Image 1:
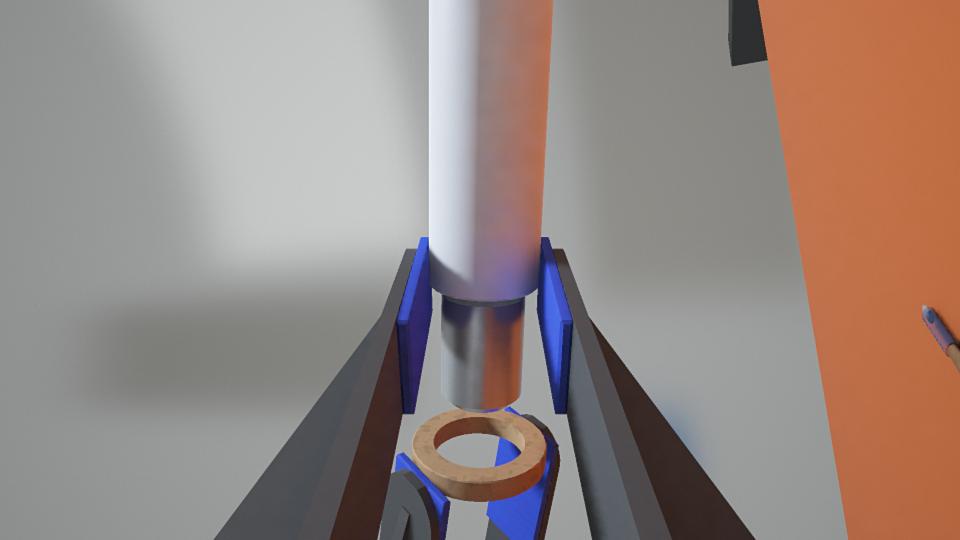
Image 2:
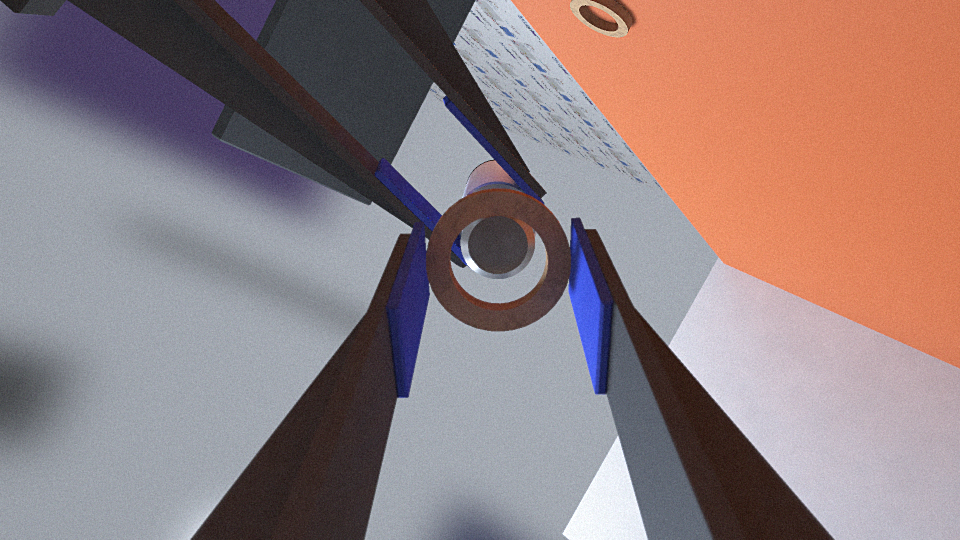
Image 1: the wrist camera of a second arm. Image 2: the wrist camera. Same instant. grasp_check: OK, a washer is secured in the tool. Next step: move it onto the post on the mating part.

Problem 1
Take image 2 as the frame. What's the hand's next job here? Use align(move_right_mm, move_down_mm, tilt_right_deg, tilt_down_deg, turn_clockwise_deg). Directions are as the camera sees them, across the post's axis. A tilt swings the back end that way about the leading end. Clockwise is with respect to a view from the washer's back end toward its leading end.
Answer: align(0.0, -0.1, 0, 0, 0)

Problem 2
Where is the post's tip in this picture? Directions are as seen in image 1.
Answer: (480, 396)

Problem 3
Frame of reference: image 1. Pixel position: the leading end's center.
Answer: (479, 440)

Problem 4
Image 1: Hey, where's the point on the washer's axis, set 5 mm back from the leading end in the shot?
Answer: (478, 458)

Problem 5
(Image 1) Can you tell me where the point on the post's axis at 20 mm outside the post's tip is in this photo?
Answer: (478, 469)

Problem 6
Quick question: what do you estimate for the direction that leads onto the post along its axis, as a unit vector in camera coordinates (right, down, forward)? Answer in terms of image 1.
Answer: [0.03, -0.96, -0.26]

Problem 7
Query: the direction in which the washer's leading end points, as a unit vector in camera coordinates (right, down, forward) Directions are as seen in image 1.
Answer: [0.03, -0.96, -0.26]

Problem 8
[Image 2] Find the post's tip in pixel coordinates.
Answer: (497, 245)

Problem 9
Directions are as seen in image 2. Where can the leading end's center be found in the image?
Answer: (498, 258)

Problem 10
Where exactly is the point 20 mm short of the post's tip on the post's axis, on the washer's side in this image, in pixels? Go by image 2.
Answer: (498, 267)

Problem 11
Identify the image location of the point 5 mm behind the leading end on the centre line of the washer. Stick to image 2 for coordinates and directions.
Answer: (498, 263)

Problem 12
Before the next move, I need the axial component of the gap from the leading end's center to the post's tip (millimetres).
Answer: 11.9

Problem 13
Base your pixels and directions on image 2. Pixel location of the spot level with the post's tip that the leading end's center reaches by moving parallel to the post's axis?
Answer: (497, 245)

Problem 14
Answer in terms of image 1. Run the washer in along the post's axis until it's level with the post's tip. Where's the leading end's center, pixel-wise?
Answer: (480, 396)
